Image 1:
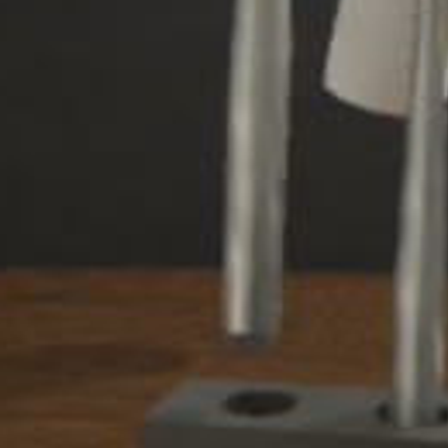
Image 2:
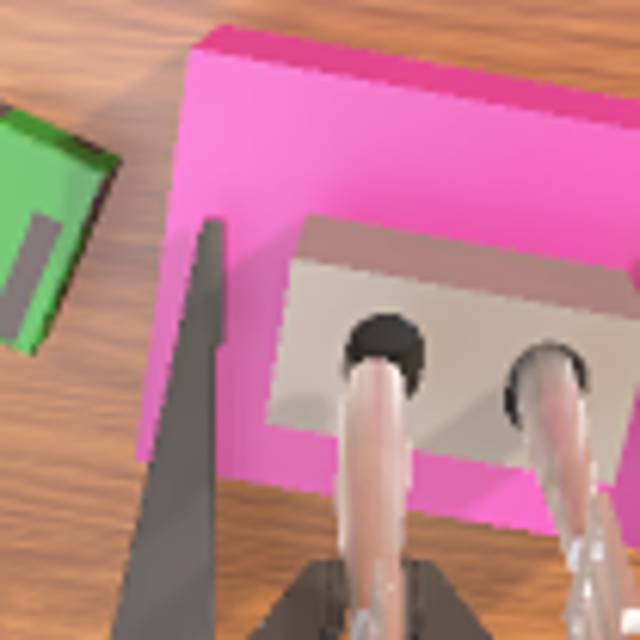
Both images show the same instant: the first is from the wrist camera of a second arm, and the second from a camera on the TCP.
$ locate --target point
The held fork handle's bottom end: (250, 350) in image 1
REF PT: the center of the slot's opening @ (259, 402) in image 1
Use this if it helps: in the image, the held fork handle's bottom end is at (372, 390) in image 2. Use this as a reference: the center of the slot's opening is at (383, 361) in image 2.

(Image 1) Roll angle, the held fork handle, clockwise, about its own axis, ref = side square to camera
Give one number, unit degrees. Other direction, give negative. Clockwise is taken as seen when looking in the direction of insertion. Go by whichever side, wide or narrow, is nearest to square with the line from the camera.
16
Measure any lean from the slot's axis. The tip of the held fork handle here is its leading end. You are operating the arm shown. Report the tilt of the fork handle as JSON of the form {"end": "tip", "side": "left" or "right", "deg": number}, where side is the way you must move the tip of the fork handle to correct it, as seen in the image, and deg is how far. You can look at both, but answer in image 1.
{"end": "tip", "side": "right", "deg": 2}
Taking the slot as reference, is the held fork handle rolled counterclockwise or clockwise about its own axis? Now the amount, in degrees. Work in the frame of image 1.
3° clockwise
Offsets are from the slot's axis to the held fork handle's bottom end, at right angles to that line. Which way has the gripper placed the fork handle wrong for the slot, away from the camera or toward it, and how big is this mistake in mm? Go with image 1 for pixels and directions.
Toward the camera, 2.0 mm.
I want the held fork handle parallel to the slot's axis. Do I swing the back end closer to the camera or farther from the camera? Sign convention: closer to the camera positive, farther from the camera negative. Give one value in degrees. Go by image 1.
3
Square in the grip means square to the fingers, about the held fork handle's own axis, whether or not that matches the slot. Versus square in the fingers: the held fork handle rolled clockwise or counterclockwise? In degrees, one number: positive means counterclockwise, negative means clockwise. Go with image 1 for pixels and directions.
-13
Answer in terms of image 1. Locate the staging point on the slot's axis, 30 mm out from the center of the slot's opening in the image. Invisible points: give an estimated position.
(260, 243)
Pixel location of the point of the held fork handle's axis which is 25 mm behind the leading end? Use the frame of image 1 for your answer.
(254, 212)
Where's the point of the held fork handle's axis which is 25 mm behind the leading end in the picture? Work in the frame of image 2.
(372, 428)
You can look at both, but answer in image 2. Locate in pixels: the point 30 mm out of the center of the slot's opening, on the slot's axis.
(380, 414)
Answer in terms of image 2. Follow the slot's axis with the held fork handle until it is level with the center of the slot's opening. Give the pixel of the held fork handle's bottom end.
(374, 372)
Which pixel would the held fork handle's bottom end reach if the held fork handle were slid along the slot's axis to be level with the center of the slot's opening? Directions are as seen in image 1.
(250, 405)
